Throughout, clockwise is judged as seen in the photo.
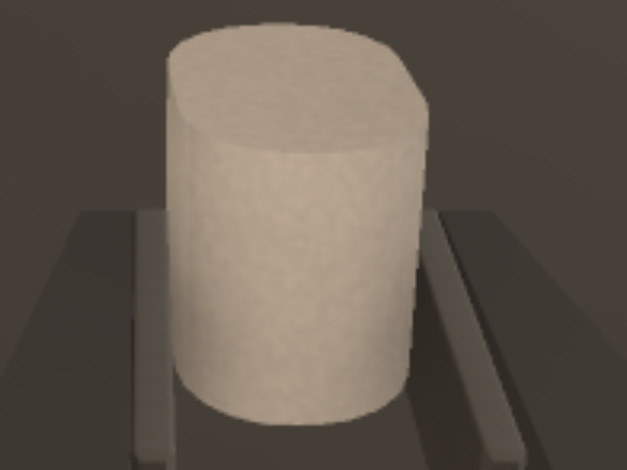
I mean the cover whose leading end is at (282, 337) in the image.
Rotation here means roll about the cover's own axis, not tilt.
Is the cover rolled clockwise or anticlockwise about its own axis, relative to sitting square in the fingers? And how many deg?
Anticlockwise, 4°
